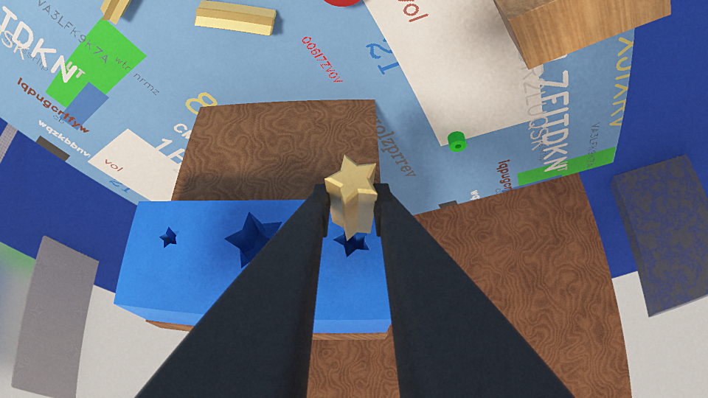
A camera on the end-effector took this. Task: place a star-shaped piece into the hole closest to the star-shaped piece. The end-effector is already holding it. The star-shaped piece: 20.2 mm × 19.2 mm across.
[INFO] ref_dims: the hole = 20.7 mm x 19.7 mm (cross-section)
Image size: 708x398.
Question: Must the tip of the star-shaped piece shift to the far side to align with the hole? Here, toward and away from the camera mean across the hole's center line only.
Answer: No
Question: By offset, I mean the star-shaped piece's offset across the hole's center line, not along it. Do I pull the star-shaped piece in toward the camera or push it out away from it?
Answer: Pull it in toward the camera, 3.3 mm.
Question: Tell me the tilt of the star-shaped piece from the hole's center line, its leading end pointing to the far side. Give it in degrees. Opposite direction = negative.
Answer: +10
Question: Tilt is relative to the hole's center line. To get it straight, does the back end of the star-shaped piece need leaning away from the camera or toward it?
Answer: Away from the camera
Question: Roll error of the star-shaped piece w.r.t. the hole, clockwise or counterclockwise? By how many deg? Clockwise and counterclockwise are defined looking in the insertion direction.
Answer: 0°
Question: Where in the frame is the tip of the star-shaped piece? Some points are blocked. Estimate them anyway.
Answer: [353, 222]
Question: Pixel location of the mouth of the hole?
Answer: [353, 239]
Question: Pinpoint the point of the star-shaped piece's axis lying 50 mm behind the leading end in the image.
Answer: [353, 183]
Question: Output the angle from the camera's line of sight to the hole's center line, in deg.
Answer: 24°
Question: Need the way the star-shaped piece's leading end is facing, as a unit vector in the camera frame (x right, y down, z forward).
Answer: [0.01, 0.35, 0.94]
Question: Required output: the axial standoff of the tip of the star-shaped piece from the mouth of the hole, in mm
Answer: 13.6 mm
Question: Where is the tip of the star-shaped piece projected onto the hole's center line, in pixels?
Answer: [353, 228]
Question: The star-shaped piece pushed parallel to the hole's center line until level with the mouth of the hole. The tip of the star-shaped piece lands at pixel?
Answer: [353, 233]
